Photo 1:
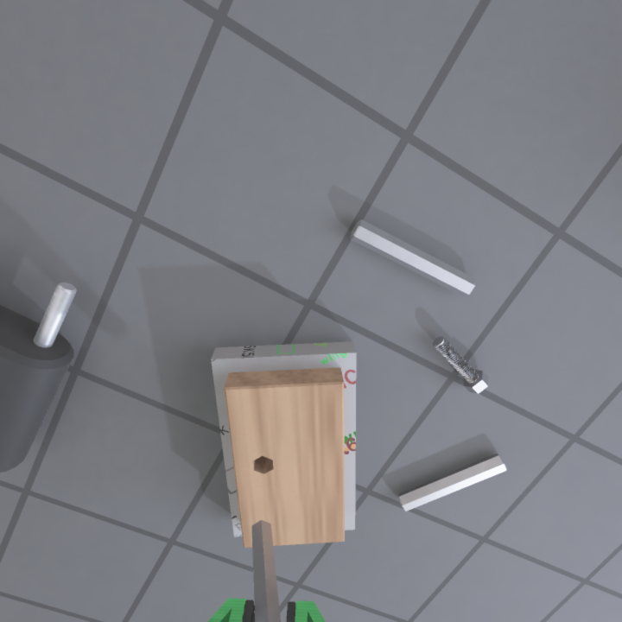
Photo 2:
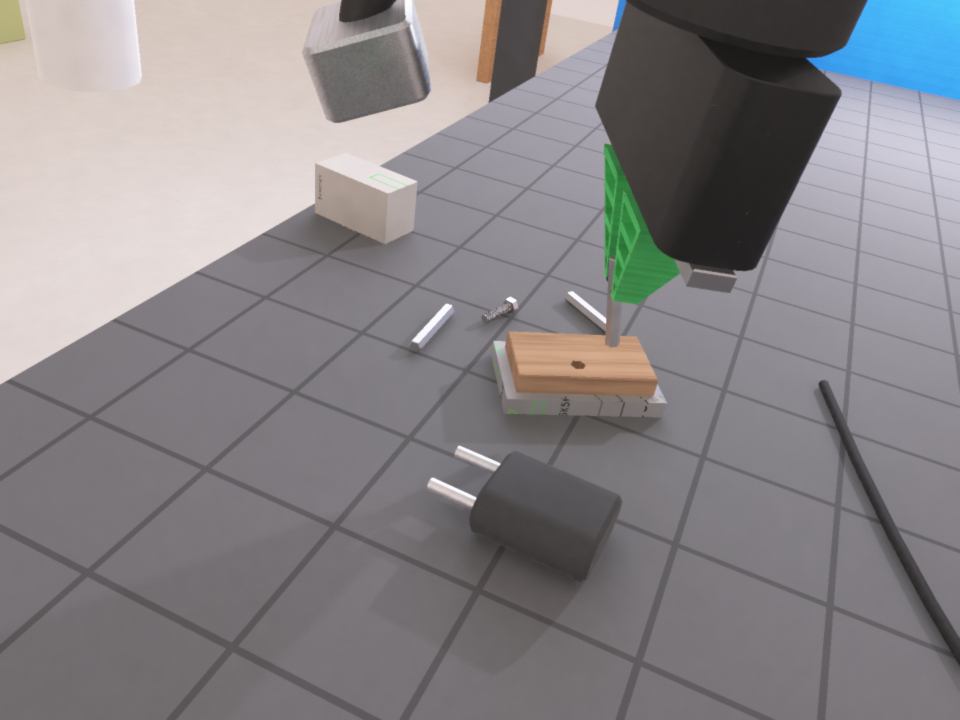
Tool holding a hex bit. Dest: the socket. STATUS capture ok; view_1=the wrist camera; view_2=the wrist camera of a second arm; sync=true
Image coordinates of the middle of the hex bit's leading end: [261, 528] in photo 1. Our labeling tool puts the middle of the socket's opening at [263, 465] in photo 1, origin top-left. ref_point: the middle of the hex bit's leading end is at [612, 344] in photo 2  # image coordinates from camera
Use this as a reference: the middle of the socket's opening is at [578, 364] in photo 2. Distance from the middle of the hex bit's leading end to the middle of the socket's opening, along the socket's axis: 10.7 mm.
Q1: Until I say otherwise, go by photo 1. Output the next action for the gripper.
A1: Swing the hex bit's tail end 6 degrees left and 9 degrees away from the camera, pivoting on its tip. Turn it 3 degrees counterclockwise, as seen from its tail end. Shift the hex bit 0.1 cm left and 1.2 cm toward the camera. Then guide it straight in.
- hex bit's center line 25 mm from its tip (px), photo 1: [267, 613]
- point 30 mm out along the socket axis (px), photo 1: [253, 563]
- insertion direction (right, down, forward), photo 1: [-0.05, -0.35, 0.94]
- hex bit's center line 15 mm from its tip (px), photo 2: [614, 309]
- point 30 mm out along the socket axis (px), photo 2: [593, 300]
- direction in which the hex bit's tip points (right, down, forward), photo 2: [0.03, 0.88, 0.47]
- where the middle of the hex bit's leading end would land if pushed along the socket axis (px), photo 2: [606, 366]
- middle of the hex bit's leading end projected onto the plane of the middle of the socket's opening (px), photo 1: [264, 497]

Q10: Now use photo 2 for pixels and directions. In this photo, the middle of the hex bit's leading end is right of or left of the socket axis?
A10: right

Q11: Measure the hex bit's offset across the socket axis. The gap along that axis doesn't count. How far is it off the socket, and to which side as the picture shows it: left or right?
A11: 11 mm to the right
